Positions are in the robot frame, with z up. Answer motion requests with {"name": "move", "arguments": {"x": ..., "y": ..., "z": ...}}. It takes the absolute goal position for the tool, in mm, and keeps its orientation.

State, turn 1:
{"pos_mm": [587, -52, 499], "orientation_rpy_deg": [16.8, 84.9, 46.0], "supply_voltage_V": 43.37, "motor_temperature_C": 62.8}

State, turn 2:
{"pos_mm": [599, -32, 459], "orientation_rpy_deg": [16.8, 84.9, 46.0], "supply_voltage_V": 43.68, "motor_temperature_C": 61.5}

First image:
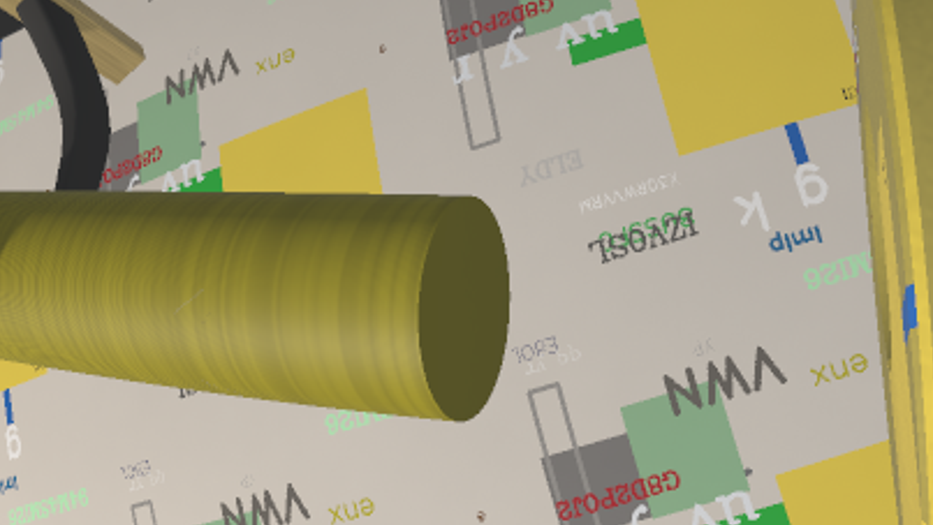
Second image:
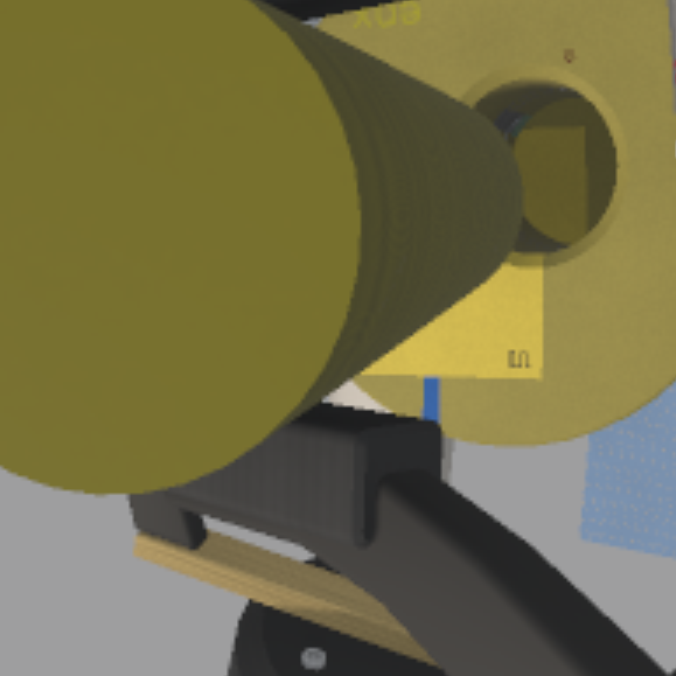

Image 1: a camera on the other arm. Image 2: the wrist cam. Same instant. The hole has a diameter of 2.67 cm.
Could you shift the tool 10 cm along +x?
{"name": "move", "arguments": {"x": 699, "y": -32, "z": 459}}

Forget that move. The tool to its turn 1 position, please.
{"name": "move", "arguments": {"x": 587, "y": -52, "z": 499}}
